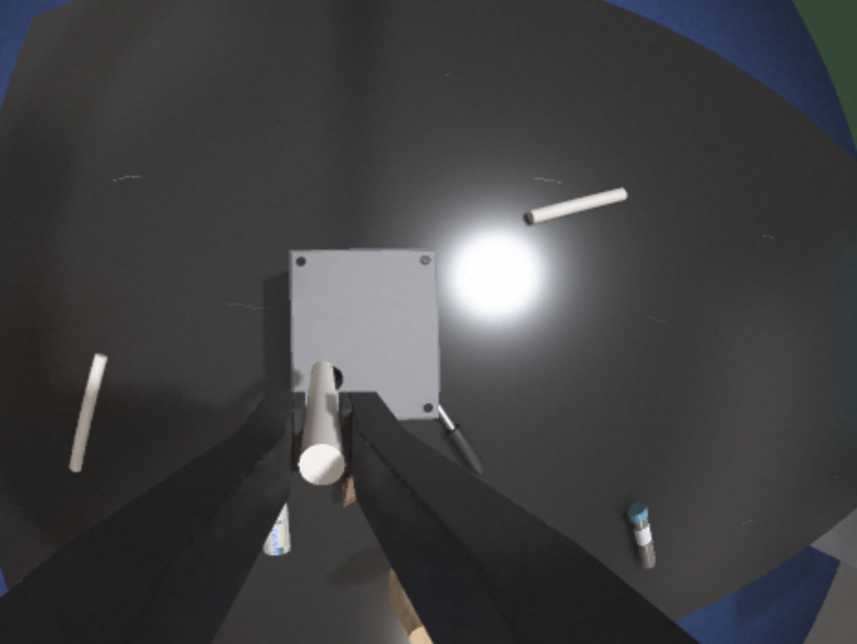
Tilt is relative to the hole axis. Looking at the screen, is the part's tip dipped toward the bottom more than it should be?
No

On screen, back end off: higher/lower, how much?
Lower, 7°

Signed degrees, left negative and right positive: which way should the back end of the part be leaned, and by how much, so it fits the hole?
-2°

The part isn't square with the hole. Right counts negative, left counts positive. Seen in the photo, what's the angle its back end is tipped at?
-2°

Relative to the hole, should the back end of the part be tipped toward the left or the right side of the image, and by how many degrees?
Toward the left side, 2 degrees

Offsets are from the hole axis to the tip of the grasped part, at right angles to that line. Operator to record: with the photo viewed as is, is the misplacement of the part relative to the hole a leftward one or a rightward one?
Leftward

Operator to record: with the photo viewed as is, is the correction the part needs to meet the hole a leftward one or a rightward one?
Rightward

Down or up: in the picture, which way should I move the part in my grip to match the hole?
down

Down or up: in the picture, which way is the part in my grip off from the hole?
up

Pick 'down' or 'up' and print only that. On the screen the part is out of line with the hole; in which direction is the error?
up
